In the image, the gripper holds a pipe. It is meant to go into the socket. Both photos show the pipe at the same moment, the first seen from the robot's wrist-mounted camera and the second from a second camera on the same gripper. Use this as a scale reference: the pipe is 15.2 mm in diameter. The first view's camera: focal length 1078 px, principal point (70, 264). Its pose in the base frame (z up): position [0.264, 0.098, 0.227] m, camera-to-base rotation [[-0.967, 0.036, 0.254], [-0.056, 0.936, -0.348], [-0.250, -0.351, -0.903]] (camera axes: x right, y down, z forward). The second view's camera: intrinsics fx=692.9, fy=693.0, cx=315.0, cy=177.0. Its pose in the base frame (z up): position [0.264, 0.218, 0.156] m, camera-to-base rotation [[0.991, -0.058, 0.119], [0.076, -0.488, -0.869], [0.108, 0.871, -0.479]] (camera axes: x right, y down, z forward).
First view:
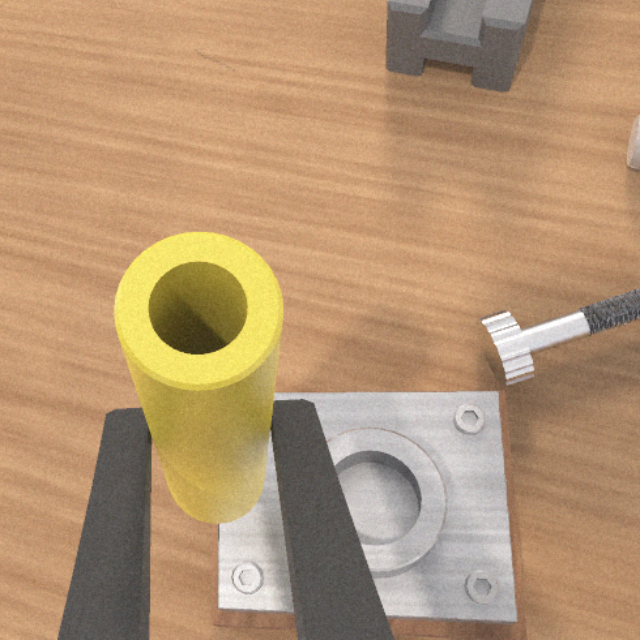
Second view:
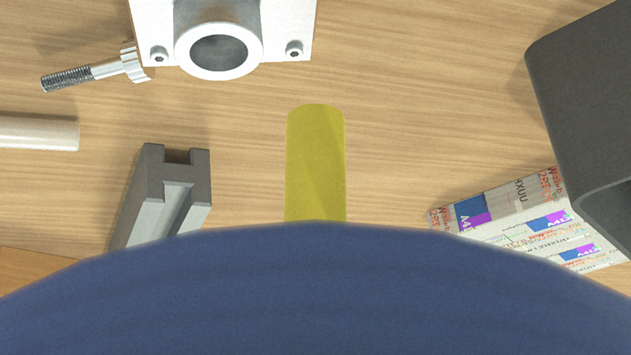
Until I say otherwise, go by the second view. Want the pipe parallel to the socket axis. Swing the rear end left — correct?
No

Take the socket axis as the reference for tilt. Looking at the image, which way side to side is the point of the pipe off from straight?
Right
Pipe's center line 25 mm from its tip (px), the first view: (211, 440)

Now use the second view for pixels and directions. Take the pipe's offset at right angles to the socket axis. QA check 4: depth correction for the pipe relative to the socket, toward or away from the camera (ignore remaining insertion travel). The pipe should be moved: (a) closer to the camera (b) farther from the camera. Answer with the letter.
a
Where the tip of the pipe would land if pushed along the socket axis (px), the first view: (232, 498)
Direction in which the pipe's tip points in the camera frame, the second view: [0.00, -0.88, 0.47]
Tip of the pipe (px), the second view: (315, 120)
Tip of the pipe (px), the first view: (215, 474)
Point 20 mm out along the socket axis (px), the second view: (222, 114)
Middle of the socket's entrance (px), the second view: (219, 53)
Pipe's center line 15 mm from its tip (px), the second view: (315, 170)
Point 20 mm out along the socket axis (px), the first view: (372, 477)
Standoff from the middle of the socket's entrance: 0.023 m
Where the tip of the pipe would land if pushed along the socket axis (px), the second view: (306, 49)
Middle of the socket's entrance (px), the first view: (372, 497)

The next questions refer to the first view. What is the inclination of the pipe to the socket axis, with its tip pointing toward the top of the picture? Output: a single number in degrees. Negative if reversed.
-1
